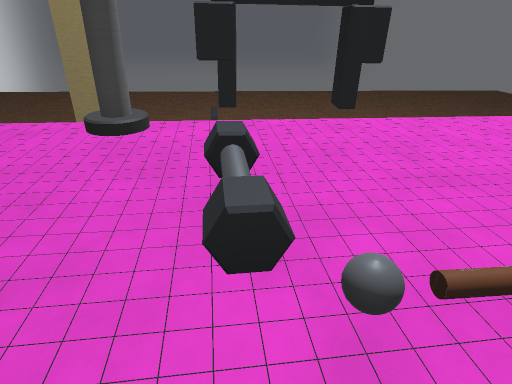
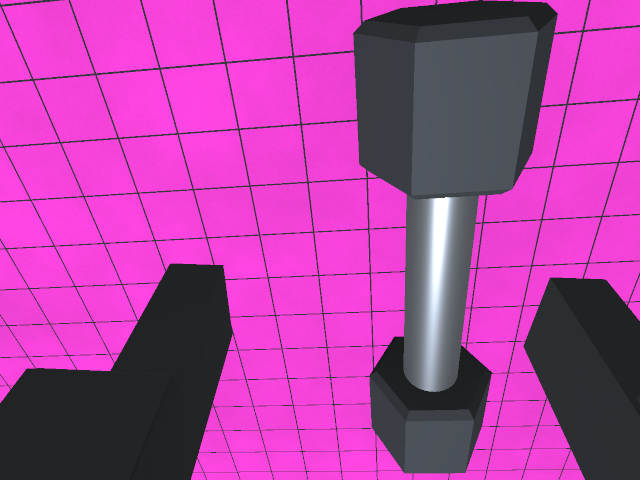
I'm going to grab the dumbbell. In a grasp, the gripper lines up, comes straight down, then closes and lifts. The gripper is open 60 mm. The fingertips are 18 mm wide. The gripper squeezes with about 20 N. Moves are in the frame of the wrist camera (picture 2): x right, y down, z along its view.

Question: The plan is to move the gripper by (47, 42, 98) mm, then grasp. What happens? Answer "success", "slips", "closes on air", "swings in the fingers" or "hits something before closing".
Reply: slips

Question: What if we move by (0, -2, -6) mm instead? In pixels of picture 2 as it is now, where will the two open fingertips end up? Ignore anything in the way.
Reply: (221, 293) and (552, 306)

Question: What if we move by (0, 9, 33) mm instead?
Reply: (253, 318) and (475, 327)

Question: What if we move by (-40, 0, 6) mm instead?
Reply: (45, 296) and (328, 307)

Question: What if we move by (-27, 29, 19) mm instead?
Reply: (133, 406) and (381, 417)

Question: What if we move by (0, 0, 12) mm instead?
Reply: (239, 293) and (508, 303)

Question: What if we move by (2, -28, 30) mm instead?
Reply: (260, 181) and (486, 188)

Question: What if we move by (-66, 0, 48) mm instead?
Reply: (47, 278) and (239, 286)

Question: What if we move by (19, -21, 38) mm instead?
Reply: (324, 209) and (536, 216)
